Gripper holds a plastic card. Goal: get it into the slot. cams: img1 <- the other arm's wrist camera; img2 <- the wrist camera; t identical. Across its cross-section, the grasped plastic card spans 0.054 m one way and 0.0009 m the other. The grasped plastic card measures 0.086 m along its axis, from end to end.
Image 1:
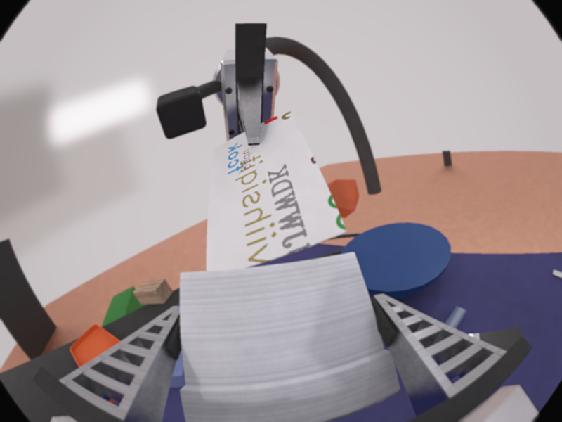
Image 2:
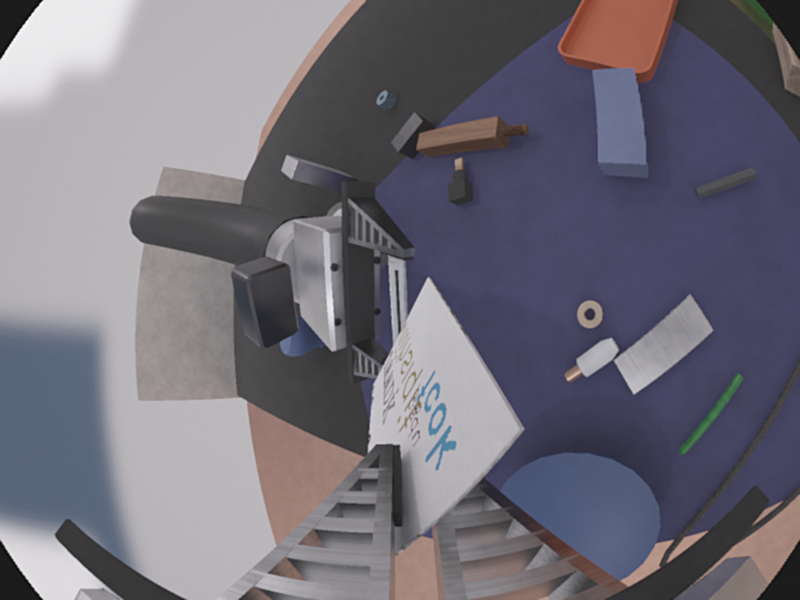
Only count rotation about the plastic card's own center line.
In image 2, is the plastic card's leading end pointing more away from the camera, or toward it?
away
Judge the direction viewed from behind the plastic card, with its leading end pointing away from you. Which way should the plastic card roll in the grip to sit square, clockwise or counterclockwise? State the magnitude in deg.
counterclockwise, 27.9°
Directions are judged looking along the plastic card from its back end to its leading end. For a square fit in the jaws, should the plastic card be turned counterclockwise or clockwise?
counterclockwise
